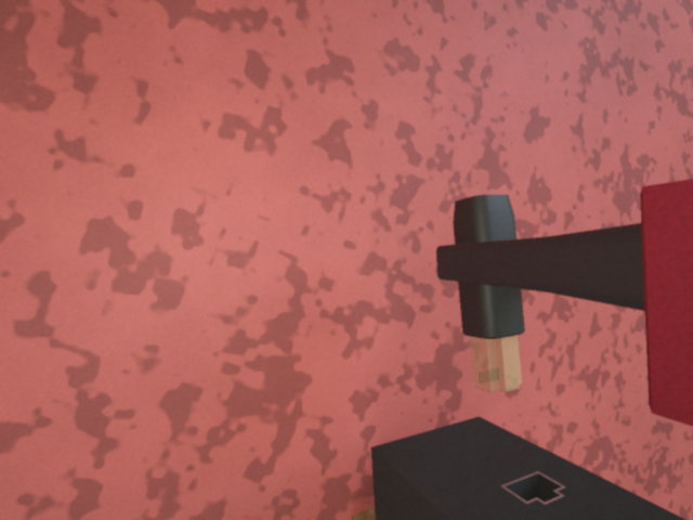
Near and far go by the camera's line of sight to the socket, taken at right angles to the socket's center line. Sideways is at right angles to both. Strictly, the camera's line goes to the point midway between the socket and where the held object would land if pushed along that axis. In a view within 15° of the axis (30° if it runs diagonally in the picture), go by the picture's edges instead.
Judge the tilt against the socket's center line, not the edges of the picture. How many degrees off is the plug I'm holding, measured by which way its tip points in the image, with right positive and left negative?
2°
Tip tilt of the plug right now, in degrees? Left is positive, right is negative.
-2°
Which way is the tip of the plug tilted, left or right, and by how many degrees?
Right, 2 degrees
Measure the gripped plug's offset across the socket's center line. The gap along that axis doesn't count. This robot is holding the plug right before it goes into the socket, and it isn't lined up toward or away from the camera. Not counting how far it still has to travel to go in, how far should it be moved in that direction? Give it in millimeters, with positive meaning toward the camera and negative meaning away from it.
+13 mm
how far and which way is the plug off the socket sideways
7 mm left
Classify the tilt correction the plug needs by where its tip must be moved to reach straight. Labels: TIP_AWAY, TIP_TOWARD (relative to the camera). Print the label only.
TIP_AWAY
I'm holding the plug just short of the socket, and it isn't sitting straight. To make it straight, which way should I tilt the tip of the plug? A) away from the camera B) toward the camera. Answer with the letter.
A
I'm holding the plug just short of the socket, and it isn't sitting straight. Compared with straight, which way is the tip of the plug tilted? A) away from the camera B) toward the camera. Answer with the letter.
B
